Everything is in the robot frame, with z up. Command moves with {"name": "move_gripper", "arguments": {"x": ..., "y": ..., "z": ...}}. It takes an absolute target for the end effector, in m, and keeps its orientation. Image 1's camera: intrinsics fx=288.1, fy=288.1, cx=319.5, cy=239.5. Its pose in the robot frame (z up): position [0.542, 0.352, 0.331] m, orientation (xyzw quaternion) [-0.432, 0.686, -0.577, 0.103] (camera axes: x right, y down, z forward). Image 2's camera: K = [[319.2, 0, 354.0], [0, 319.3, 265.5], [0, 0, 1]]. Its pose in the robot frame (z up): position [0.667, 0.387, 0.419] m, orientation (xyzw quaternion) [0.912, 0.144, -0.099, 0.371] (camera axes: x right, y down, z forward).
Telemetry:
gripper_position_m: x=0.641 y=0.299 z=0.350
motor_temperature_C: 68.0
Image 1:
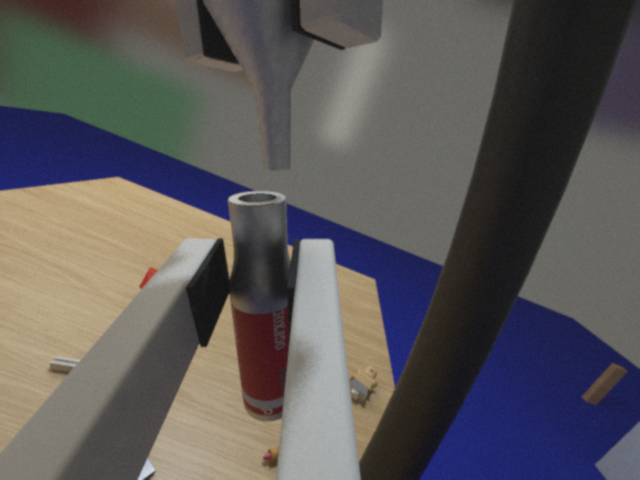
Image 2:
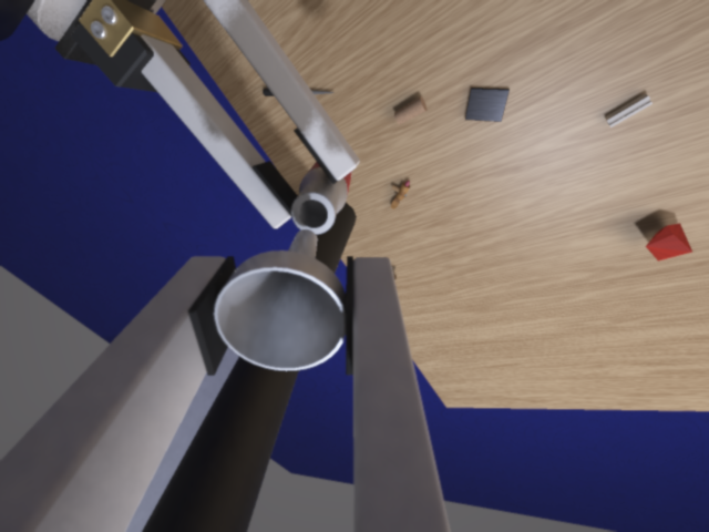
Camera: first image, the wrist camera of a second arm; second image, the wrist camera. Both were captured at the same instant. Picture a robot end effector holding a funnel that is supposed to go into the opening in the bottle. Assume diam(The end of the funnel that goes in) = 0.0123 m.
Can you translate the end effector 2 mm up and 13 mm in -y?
{"name": "move_gripper", "arguments": {"x": 0.641, "y": 0.286, "z": 0.352}}
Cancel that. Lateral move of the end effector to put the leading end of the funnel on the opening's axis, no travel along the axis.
{"name": "move_gripper", "arguments": {"x": 0.641, "y": 0.307, "z": 0.347}}
